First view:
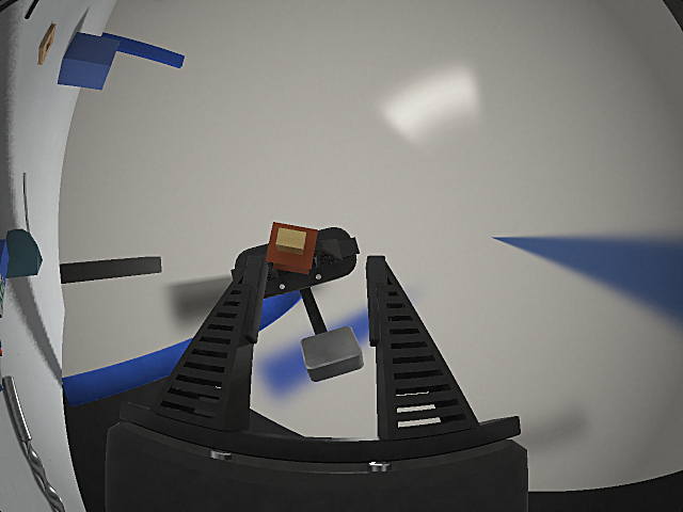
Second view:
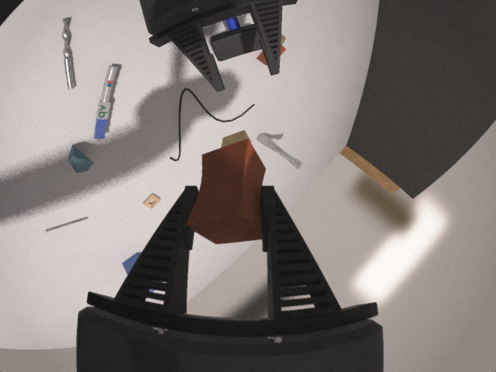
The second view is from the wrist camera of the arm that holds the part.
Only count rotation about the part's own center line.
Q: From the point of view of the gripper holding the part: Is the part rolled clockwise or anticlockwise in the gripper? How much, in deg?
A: Anticlockwise, 25°
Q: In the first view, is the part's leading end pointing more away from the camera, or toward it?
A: Toward
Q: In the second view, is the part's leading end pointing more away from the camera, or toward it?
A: Away
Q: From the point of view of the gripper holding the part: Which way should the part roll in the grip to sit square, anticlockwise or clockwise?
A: Clockwise
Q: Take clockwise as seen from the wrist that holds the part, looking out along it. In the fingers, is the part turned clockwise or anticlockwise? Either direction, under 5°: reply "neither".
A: Anticlockwise
